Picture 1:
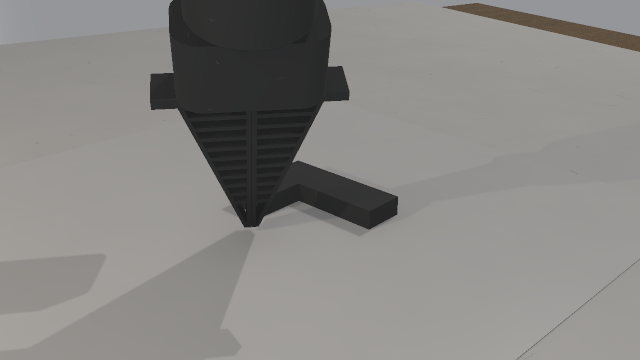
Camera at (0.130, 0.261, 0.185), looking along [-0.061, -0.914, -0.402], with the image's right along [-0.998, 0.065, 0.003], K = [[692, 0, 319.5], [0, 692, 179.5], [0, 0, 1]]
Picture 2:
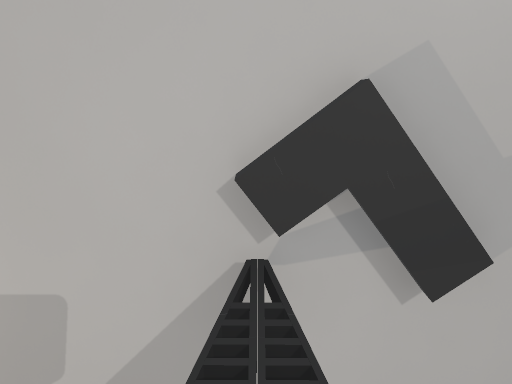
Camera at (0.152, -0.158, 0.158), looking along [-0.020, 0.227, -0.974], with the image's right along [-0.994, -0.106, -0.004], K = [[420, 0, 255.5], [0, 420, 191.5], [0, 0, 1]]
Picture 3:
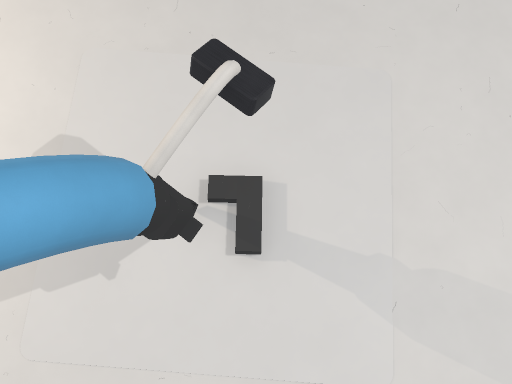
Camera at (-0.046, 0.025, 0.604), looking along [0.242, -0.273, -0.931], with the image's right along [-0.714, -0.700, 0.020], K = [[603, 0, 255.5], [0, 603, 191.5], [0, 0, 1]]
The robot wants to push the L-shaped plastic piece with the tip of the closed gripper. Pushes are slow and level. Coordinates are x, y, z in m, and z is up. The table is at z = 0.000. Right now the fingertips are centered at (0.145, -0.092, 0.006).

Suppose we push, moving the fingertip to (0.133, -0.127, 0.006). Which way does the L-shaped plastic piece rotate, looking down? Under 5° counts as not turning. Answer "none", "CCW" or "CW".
CW

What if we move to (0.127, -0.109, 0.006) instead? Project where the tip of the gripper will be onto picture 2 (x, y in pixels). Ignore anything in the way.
(310, 233)
